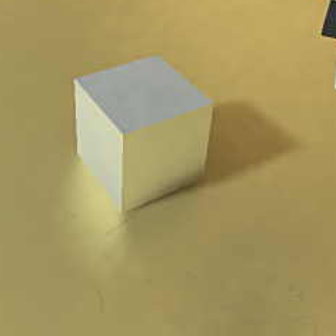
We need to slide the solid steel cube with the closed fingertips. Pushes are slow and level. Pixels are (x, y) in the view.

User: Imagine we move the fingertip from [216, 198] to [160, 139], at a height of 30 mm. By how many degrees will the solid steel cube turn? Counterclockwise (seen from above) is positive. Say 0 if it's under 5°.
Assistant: 0
